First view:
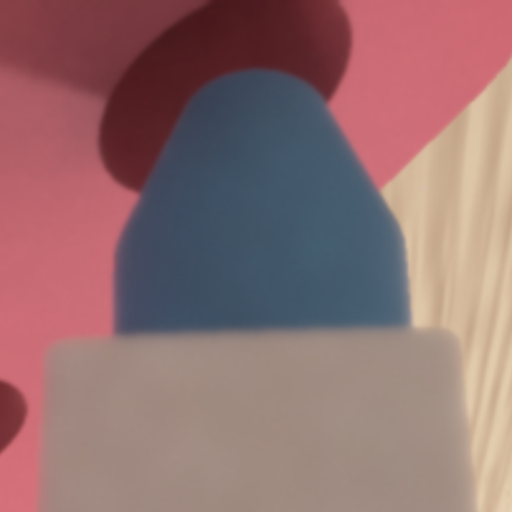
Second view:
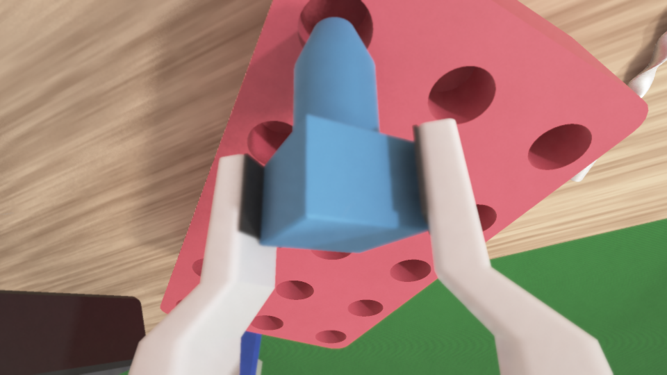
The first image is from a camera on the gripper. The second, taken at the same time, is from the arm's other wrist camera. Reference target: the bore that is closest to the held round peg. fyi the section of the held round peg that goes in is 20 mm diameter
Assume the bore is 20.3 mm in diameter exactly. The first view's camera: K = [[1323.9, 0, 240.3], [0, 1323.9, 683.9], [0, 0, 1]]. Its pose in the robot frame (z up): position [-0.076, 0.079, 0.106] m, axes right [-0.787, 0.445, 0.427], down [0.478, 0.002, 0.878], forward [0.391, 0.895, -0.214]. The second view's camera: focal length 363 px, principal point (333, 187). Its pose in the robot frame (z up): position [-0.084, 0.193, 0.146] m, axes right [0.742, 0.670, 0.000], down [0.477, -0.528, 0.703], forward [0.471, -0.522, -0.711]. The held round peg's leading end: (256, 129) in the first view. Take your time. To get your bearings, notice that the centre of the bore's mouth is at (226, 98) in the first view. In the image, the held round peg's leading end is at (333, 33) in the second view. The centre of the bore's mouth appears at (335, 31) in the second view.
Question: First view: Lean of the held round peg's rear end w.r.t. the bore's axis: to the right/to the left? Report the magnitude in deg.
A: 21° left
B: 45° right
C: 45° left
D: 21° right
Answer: A
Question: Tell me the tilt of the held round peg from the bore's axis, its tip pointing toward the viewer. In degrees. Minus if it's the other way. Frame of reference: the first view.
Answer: -15
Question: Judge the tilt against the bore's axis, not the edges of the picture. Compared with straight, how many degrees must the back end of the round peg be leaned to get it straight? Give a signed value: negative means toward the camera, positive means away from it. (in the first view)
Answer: +15°
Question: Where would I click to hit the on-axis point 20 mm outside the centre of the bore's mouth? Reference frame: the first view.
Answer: (349, 325)
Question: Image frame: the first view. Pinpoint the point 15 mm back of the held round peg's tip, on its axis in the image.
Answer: (261, 304)
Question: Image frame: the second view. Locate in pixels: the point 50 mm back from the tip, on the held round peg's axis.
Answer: (338, 219)
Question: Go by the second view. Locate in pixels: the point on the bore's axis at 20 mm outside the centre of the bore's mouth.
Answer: (335, 66)
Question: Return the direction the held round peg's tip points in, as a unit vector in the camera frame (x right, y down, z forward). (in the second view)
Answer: [-0.02, -0.94, 0.35]
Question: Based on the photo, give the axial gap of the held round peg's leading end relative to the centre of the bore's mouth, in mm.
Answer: 3 mm
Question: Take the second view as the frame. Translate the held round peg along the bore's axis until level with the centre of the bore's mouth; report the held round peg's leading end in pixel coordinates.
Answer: (333, 28)
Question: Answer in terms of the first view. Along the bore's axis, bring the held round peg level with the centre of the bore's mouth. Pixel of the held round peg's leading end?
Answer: (236, 92)
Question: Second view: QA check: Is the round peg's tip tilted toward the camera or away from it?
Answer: The tip is tilted 25° toward the camera.
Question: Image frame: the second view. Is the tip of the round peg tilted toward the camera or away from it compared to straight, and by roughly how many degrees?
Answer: Toward the camera, 25°
